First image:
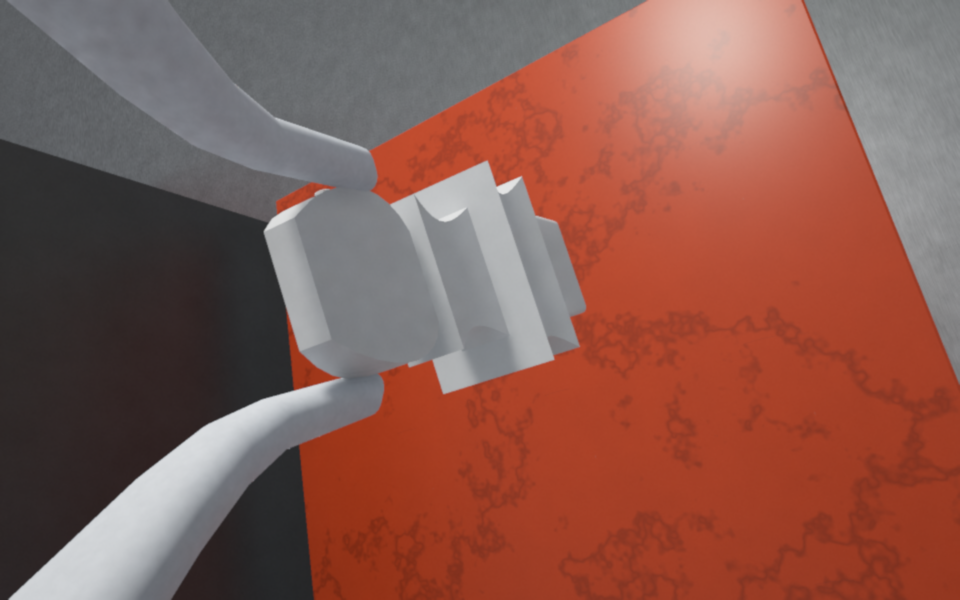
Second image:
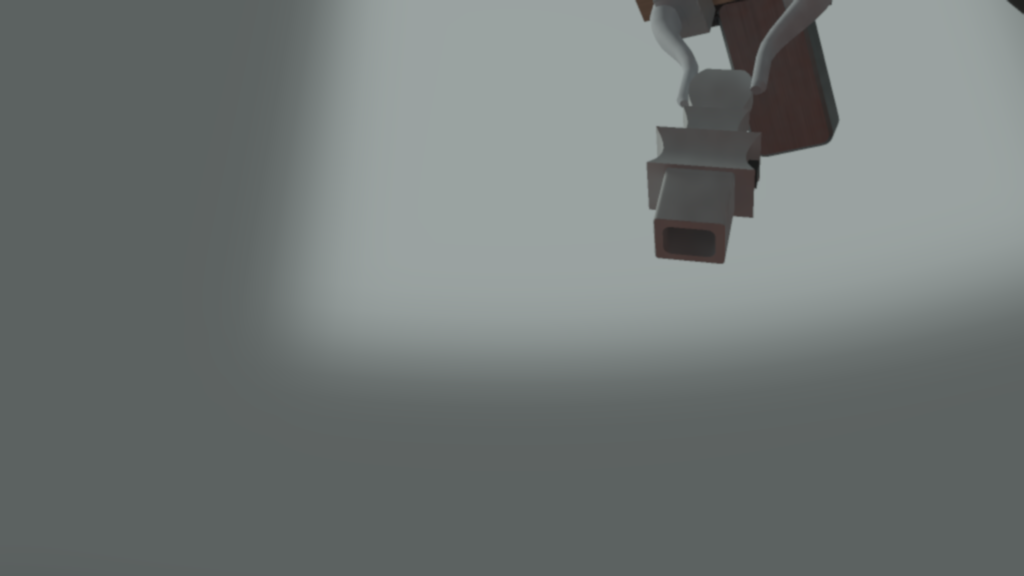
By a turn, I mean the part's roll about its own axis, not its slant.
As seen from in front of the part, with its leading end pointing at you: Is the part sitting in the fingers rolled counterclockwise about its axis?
No
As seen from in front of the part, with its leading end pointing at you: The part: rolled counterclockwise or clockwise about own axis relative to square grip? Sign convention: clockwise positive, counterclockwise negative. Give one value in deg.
18
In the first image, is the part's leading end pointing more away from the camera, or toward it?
Away
